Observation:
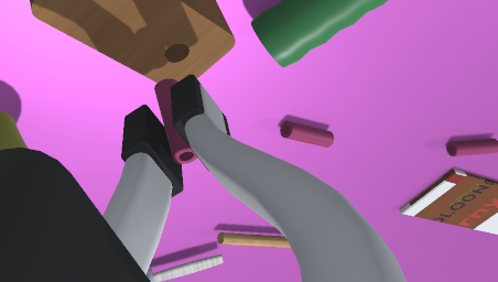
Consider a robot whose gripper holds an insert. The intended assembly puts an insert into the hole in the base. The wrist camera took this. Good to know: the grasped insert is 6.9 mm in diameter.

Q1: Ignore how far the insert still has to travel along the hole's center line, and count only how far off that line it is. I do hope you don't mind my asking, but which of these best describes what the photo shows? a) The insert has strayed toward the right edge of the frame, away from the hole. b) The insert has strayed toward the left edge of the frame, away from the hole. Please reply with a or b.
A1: b

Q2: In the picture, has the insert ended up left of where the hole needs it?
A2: Yes

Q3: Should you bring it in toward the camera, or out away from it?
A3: In toward the camera

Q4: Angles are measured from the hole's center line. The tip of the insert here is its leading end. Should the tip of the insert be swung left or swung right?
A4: It should be swung left.

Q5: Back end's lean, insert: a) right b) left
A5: b
